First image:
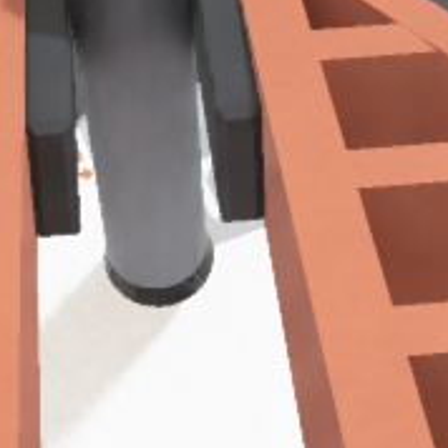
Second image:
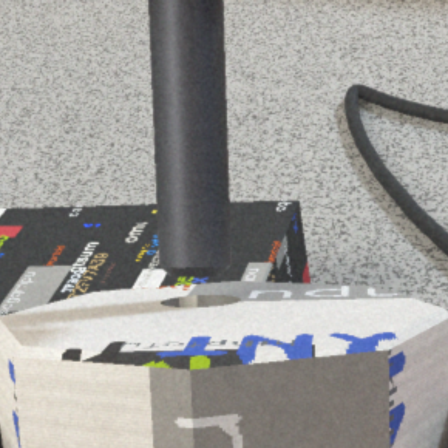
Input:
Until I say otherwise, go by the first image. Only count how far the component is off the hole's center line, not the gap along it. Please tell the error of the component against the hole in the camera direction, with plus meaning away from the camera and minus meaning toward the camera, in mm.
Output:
-0.6 mm

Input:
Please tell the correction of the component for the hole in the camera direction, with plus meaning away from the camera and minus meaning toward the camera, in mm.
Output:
+0.6 mm

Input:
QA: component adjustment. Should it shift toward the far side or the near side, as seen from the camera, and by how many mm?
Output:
Far side, 0.6 mm

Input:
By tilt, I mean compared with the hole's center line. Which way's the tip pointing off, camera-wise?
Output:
Toward the camera.

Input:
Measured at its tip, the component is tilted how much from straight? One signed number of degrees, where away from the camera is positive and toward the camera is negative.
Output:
-3°

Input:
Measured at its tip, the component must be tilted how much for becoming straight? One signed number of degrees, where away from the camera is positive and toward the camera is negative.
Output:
+3°
